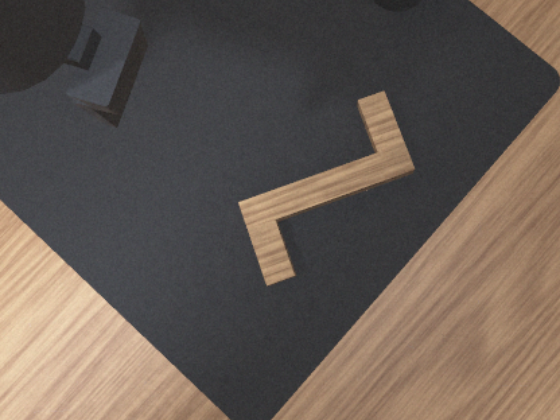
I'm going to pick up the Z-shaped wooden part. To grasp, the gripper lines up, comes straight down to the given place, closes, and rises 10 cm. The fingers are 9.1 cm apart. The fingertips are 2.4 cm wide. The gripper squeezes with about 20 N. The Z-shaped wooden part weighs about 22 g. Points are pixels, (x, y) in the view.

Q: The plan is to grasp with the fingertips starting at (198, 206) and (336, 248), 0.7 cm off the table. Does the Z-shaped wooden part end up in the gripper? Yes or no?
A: Yes
